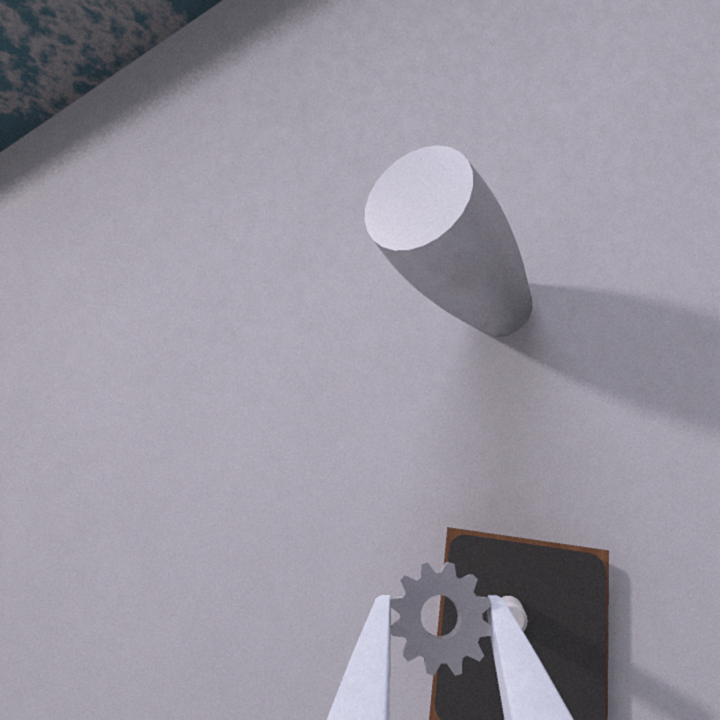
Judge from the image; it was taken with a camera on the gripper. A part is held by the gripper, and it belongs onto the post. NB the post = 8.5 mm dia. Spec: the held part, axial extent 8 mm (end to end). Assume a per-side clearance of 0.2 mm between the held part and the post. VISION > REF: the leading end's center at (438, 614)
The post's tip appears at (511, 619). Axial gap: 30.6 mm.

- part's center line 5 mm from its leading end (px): (440, 616)
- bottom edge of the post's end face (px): (512, 632)
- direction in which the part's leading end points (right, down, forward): [0.06, 0.37, 0.93]
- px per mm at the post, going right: 3.7
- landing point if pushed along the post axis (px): (449, 604)
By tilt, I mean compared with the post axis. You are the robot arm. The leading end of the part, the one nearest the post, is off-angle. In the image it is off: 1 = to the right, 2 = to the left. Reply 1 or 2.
2
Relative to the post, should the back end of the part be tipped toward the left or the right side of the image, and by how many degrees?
Toward the left side, 9.9 degrees
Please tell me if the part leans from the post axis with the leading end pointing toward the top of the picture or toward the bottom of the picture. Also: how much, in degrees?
down, 2.1 degrees
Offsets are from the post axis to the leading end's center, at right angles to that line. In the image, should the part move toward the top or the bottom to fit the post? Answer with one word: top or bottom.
bottom
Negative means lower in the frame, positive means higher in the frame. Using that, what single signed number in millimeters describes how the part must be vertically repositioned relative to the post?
-3 mm
